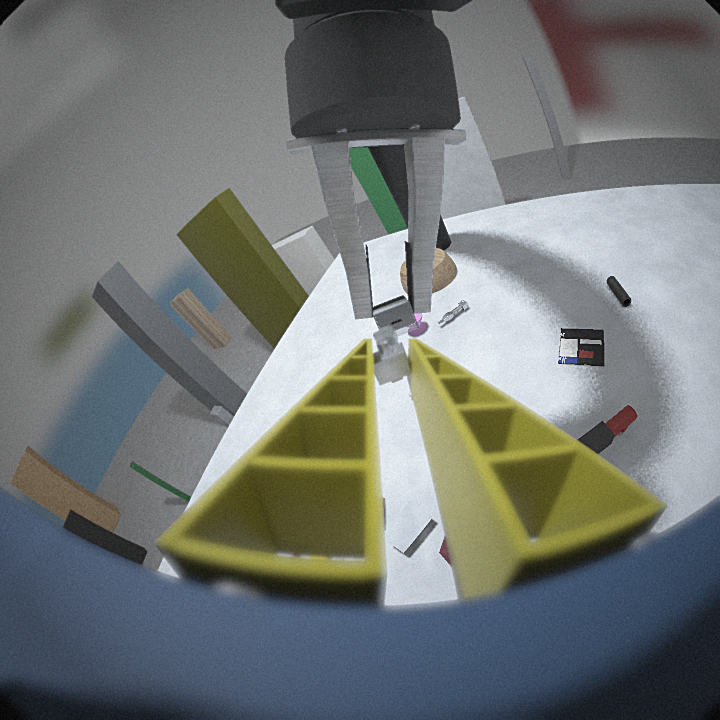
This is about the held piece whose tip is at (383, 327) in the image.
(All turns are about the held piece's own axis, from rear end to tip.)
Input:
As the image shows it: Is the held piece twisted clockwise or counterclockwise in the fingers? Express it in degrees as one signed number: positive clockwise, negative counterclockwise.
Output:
-22
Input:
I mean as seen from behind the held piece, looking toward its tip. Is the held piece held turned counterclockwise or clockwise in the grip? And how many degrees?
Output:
22 degrees counterclockwise
